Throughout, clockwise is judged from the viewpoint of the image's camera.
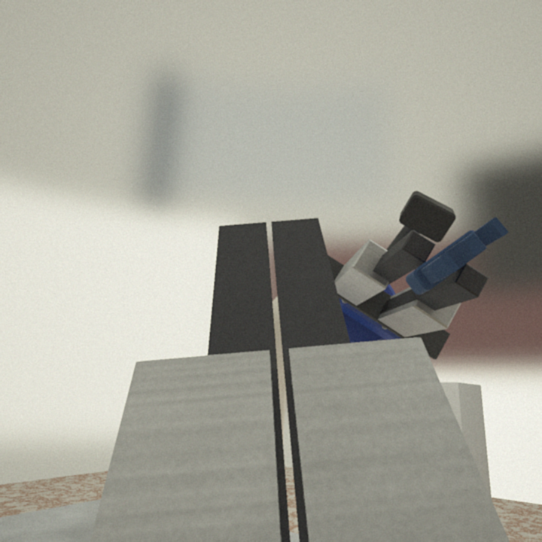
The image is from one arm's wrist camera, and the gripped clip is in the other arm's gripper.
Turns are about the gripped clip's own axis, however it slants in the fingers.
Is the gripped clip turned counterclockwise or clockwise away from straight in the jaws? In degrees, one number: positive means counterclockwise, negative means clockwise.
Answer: -22
